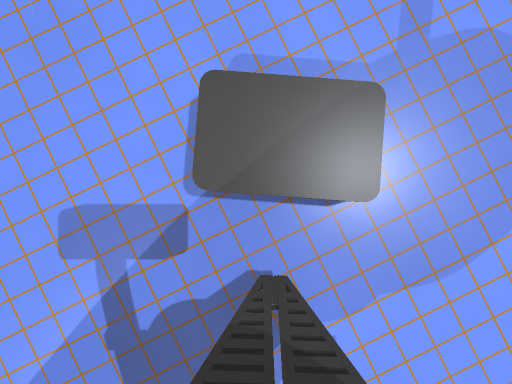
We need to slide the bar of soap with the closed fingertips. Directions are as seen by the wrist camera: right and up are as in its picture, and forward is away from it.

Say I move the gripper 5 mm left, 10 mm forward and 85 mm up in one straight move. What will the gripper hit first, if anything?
The bar of soap

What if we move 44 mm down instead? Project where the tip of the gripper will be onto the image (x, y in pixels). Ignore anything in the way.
(273, 368)

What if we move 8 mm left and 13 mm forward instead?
(257, 270)

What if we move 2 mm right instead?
(277, 277)

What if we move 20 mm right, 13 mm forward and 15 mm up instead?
(310, 242)

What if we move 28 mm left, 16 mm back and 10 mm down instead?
(209, 313)
